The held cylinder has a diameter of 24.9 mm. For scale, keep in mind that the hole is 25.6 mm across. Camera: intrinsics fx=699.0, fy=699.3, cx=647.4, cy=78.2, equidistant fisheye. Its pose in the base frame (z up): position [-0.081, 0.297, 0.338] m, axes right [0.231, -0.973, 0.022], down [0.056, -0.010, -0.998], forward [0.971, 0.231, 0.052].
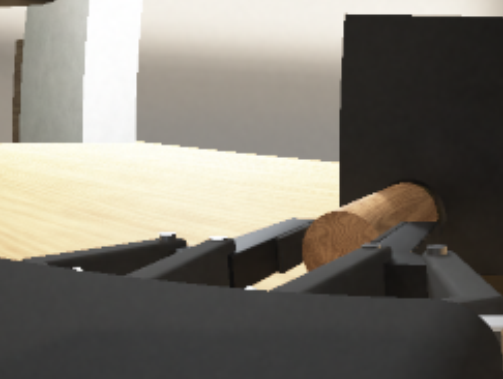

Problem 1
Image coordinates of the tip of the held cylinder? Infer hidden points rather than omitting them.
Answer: [406, 215]
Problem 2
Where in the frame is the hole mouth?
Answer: [409, 215]
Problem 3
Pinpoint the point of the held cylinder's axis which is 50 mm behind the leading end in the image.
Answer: [371, 237]
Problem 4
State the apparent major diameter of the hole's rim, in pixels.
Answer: 64 px
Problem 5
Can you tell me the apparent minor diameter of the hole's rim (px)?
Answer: 60 px
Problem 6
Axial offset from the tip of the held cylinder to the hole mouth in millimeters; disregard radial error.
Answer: Hard to tell at this size: roughly 0 to 28 mm. A closer look would help.
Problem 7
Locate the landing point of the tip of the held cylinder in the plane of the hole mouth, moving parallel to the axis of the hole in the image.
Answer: [410, 212]
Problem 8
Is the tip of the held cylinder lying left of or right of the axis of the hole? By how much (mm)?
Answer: 0 mm
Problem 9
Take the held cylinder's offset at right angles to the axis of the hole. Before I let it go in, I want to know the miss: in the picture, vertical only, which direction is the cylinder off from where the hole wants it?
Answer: Up
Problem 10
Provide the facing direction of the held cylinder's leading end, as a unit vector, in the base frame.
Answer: [0.94, 0.34, 0.00]
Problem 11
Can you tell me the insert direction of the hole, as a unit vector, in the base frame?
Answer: [0.94, 0.34, 0.00]
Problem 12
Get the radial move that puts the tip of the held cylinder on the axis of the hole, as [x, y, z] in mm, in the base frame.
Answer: [-0.2, 0.4, -1.4]
